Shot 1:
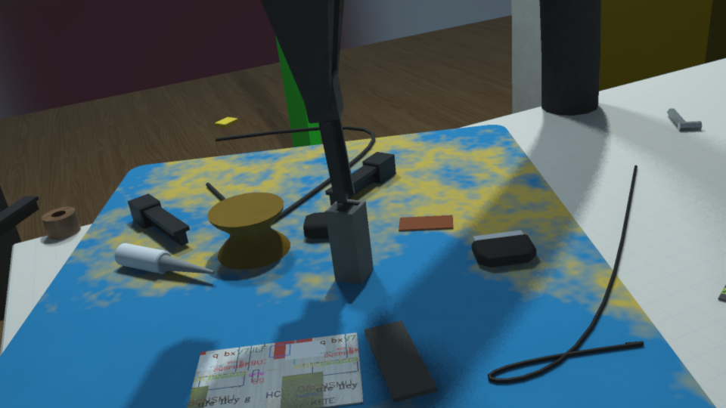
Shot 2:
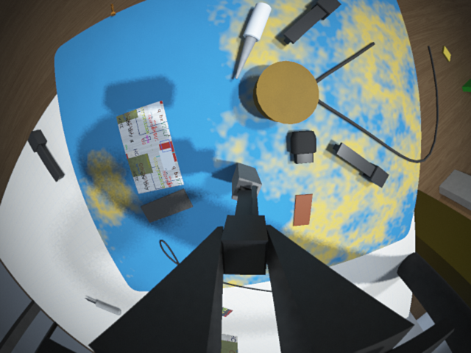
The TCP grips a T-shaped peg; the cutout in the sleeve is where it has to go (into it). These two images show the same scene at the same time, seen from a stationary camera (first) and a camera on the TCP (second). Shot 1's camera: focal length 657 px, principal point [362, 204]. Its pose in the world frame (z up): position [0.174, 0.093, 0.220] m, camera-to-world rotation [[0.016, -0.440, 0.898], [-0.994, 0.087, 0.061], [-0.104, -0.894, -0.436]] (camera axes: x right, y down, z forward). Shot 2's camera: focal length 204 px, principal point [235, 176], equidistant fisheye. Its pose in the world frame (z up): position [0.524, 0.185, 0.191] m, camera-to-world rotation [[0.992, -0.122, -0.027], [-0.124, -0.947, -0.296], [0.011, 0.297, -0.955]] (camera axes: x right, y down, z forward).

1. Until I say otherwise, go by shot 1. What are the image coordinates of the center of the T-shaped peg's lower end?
[343, 198]

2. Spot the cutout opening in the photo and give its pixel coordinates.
[345, 205]

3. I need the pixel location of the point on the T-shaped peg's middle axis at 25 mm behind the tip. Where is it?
[335, 161]

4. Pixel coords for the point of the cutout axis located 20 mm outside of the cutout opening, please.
[341, 175]

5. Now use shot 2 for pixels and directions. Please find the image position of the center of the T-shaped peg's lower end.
[247, 193]

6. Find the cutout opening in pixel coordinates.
[246, 192]

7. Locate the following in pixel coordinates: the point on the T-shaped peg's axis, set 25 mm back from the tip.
[247, 207]

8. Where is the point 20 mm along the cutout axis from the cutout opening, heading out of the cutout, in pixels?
[248, 203]

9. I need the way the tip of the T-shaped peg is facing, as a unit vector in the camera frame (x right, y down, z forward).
[0.07, -0.26, 0.96]

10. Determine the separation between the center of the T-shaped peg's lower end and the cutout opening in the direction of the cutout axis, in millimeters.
4.8 mm

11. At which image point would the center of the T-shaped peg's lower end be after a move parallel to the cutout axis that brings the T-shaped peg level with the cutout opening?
[247, 191]

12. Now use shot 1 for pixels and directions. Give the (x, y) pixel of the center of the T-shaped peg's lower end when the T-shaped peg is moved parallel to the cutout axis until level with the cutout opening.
[344, 205]

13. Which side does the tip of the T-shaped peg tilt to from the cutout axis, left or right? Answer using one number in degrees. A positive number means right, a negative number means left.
+3

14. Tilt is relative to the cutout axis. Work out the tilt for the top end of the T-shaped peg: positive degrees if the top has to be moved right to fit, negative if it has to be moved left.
+3°

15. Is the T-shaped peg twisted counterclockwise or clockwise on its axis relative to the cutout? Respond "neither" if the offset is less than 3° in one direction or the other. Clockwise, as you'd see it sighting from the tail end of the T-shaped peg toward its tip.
counterclockwise

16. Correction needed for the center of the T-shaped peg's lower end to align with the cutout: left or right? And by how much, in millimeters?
right, 0.7 mm

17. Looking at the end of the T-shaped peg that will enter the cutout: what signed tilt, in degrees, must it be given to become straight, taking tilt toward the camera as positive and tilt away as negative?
4°

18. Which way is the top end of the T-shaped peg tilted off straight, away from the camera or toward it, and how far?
Toward the camera, 4 degrees
